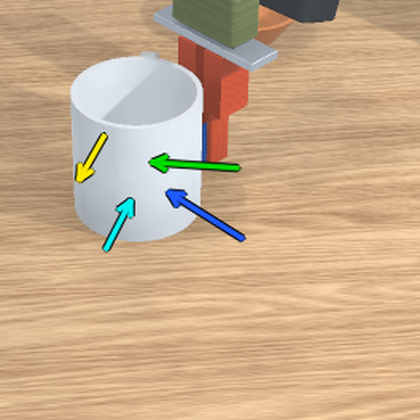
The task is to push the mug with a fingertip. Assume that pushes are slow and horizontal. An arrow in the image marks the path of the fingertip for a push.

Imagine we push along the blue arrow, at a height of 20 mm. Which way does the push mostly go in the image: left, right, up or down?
left

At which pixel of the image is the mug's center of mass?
[138, 151]

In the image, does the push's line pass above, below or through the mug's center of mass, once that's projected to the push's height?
Through it

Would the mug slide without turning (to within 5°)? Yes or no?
Yes
